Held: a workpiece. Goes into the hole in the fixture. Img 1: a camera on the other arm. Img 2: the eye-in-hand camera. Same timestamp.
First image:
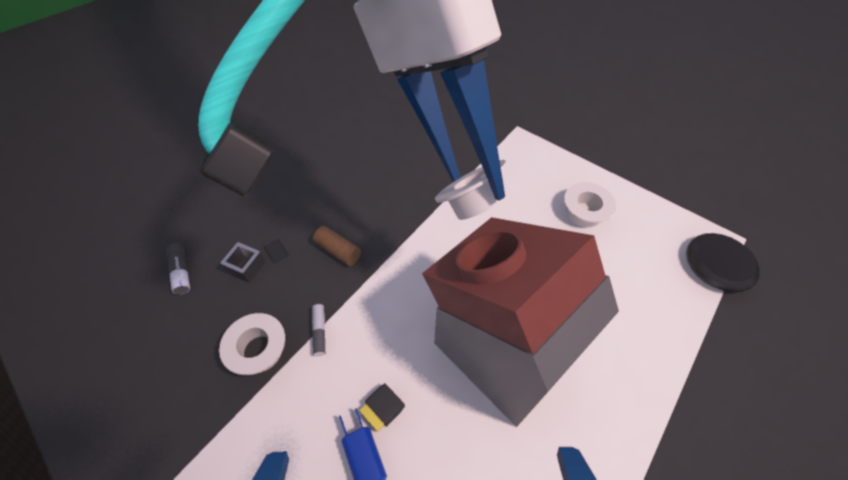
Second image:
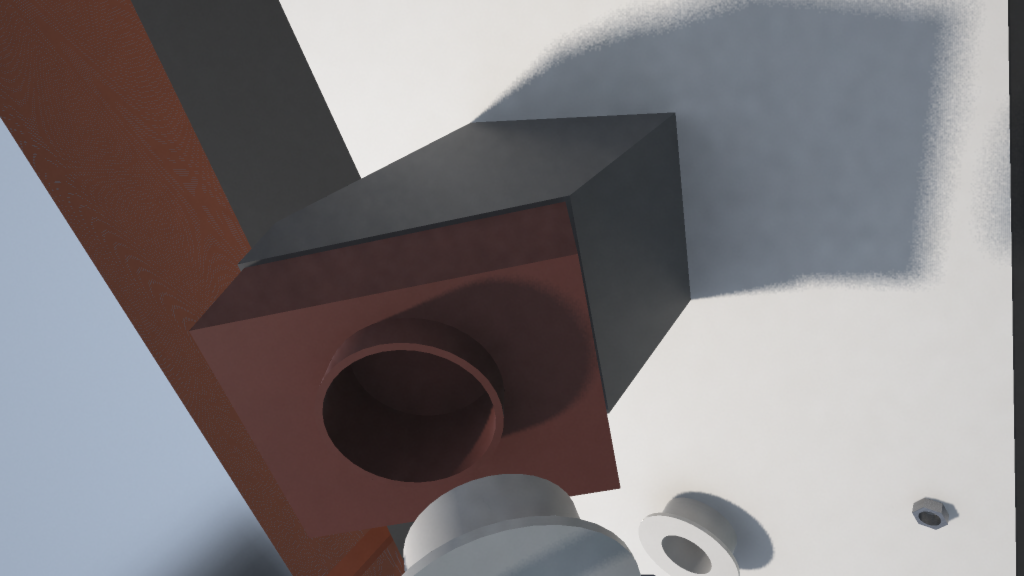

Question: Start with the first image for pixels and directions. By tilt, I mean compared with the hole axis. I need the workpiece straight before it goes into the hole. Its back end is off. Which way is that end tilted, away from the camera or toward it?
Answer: Away from the camera.
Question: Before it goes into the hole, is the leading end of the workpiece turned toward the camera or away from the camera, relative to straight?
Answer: toward
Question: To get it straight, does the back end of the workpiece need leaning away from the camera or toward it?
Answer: Toward the camera
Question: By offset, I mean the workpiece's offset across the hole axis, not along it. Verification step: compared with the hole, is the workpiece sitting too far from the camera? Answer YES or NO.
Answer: YES
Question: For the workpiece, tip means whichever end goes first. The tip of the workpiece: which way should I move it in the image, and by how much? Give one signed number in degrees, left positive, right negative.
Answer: 6°
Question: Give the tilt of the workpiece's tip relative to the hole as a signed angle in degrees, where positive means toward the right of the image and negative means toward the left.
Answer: +6°
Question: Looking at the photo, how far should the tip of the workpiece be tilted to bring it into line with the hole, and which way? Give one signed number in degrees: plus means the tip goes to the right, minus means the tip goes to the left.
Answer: -6°
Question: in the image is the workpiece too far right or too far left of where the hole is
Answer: too far right
